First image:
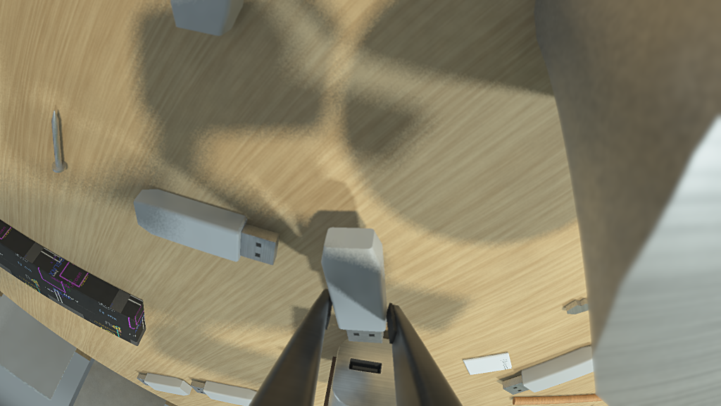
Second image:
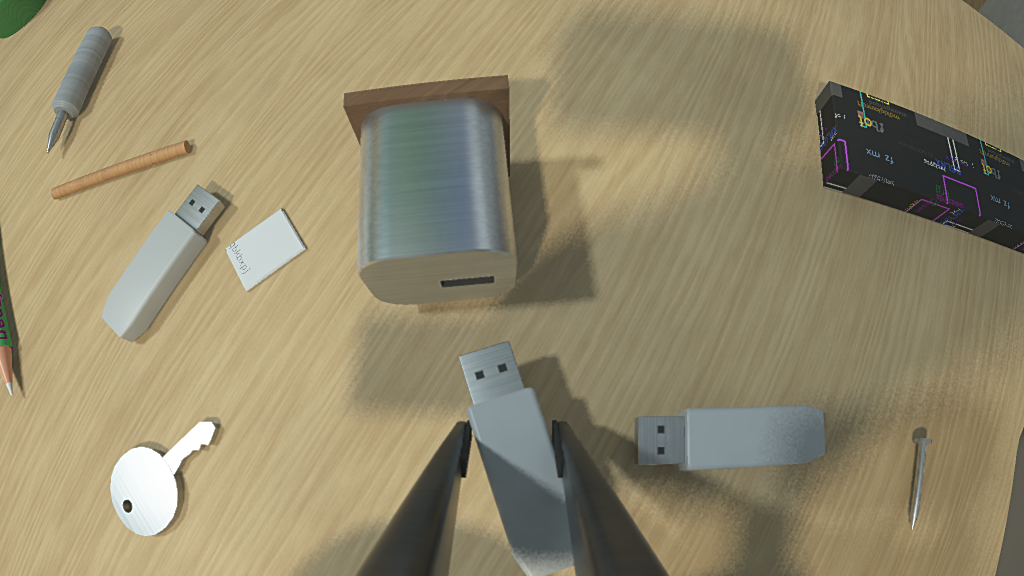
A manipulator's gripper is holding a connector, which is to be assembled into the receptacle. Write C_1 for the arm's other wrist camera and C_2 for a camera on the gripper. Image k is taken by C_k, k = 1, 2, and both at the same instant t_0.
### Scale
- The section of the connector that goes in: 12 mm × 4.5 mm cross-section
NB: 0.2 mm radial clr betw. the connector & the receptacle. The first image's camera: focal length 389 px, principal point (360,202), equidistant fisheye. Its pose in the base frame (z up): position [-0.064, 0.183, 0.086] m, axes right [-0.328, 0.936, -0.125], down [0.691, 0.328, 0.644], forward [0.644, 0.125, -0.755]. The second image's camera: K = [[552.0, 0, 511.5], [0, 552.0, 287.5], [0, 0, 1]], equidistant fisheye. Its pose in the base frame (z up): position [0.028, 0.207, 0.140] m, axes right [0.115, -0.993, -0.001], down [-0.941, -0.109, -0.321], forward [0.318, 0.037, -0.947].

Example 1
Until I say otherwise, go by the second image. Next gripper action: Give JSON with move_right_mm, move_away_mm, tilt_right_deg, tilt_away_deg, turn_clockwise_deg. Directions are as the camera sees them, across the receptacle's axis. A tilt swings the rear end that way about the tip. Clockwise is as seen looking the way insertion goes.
{"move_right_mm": -2.5, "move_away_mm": -4.1, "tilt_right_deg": -12, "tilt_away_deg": 2, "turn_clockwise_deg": 0}
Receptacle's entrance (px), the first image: (365,366)
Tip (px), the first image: (366,337)
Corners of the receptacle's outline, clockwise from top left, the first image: (350,357), (382,363), (380,374), (348,369)
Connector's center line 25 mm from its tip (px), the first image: (359,297)
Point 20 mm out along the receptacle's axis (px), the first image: (373,342)
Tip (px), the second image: (484,350)
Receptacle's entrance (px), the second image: (467,281)
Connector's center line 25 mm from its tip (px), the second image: (517,454)
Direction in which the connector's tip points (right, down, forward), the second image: [-0.31, -0.89, 0.34]
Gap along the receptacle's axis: 15.4 mm
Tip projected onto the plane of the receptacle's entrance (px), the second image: (478,286)
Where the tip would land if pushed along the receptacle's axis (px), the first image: (360,355)
